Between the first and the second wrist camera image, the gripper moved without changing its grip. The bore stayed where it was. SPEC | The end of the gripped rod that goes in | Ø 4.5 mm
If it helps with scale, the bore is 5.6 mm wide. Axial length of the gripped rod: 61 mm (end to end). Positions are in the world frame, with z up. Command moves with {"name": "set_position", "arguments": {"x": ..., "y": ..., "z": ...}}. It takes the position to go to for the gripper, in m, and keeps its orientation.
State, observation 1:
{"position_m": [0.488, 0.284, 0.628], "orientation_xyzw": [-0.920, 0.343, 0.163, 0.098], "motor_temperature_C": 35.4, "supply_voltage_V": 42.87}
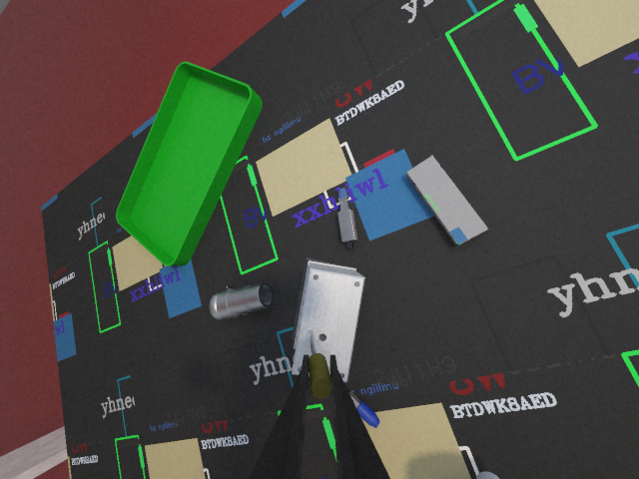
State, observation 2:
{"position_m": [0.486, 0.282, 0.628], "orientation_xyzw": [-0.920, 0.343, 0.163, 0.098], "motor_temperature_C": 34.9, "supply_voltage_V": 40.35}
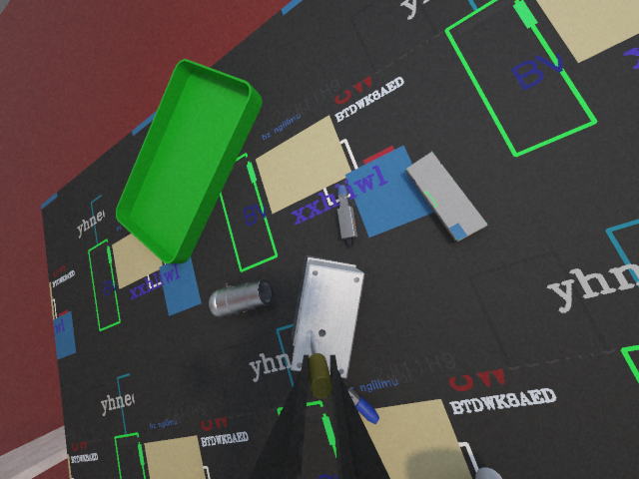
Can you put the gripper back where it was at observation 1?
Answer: {"name": "set_position", "arguments": {"x": 0.488, "y": 0.284, "z": 0.628}}
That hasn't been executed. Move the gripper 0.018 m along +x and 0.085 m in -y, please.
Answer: {"name": "set_position", "arguments": {"x": 0.504, "y": 0.197, "z": 0.628}}
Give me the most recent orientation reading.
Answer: [-0.920, 0.343, 0.163, 0.098]
